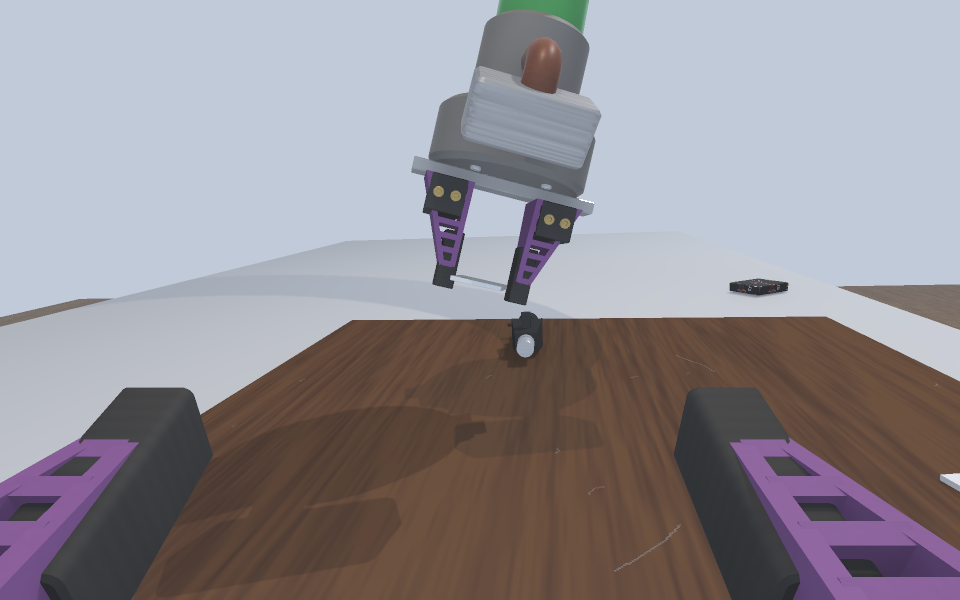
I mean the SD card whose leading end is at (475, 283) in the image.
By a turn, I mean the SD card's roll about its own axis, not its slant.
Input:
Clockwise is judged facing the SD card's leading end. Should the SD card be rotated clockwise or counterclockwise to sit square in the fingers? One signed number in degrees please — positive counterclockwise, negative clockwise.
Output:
-1

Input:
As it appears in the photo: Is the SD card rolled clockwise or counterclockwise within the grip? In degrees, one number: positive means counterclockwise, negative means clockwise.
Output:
1

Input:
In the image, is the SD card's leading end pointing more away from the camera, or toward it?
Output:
Toward
